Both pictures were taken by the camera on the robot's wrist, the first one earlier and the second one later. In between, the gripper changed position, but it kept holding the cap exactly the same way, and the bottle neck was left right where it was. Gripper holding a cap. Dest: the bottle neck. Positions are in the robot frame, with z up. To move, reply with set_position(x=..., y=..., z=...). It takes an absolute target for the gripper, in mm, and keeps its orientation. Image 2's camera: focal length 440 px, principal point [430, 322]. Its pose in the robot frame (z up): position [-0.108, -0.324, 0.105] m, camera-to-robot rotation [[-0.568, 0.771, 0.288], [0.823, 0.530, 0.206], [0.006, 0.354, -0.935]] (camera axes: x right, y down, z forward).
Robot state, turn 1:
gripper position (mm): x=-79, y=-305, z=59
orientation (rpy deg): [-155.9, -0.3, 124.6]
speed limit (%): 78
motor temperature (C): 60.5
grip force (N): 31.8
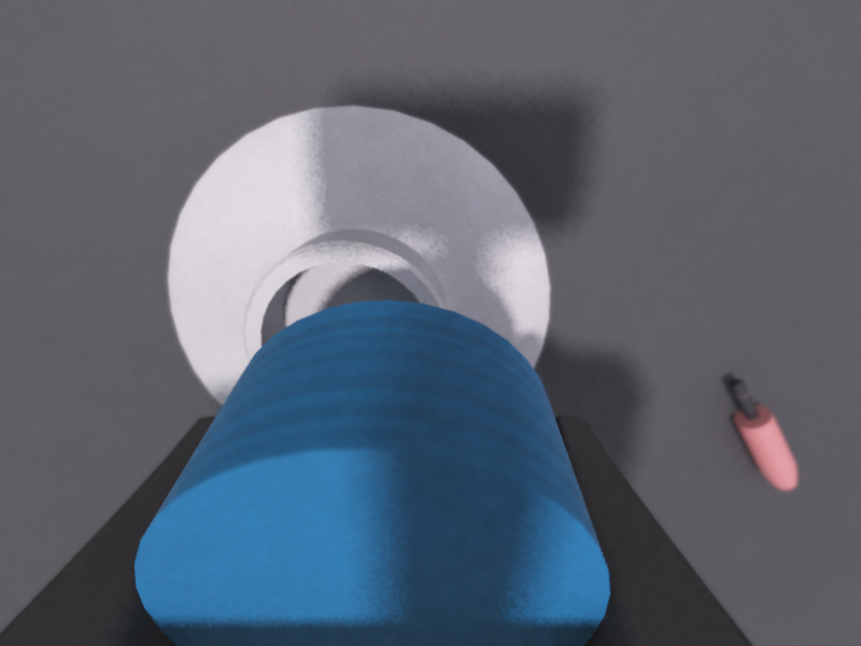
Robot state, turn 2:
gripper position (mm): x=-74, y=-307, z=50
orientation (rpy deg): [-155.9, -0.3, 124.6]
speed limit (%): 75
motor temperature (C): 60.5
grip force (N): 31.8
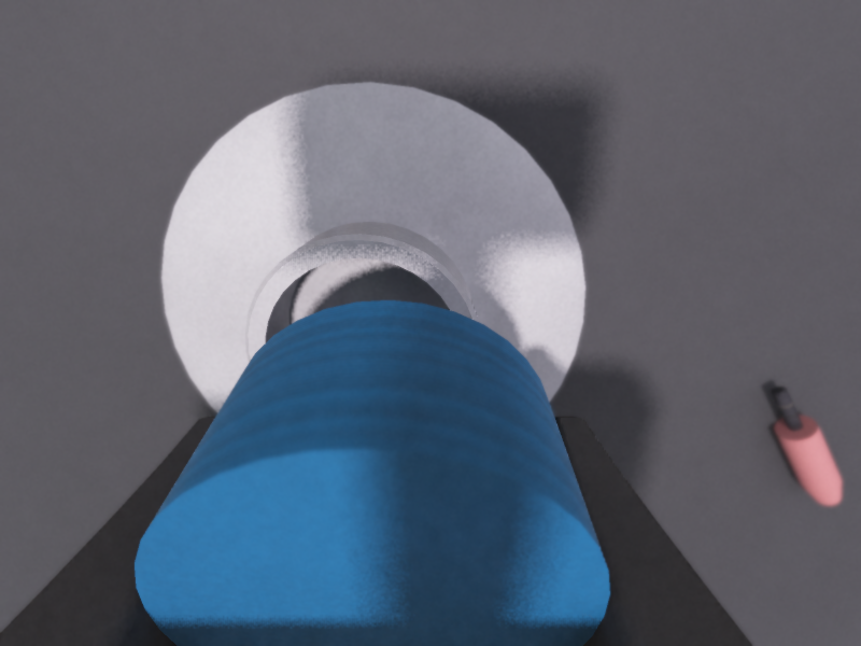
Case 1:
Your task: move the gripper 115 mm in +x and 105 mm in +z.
set_position(x=41, y=-307, z=155)

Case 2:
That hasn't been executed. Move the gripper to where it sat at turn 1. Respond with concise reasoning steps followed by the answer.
Now at x=-74, y=-307, z=50
Move by x=-5, y=2, z=9
x: -74 - 5 = -79
y: -307 + 2 = -305
z: 50 + 9 = 59
=> set_position(x=-79, y=-305, z=59)
